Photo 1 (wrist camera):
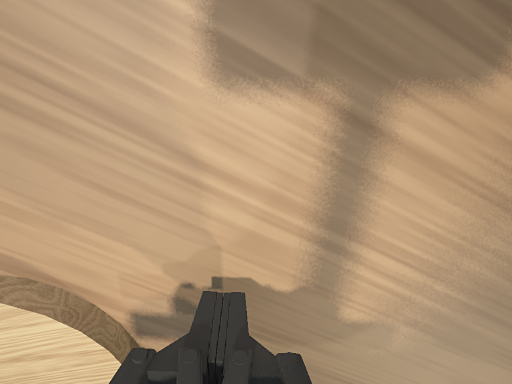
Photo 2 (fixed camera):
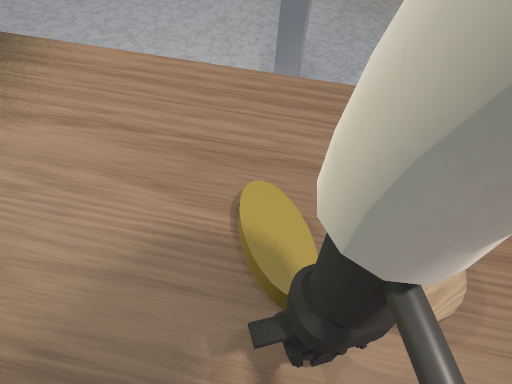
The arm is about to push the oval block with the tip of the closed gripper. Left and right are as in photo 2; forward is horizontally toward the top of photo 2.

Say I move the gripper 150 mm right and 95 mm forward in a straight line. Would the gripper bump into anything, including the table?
Yes
